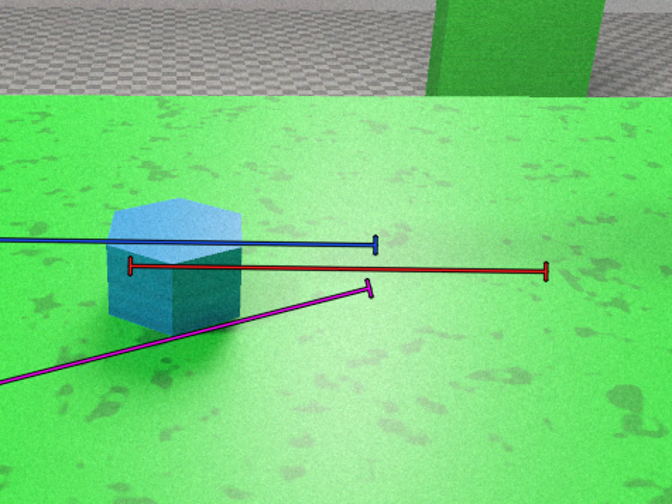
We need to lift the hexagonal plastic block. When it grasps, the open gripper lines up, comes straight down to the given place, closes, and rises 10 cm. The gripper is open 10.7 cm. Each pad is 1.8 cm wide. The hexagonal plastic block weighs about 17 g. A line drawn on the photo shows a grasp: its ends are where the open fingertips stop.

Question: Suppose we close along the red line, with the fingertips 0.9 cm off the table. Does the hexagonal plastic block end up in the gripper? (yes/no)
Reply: no
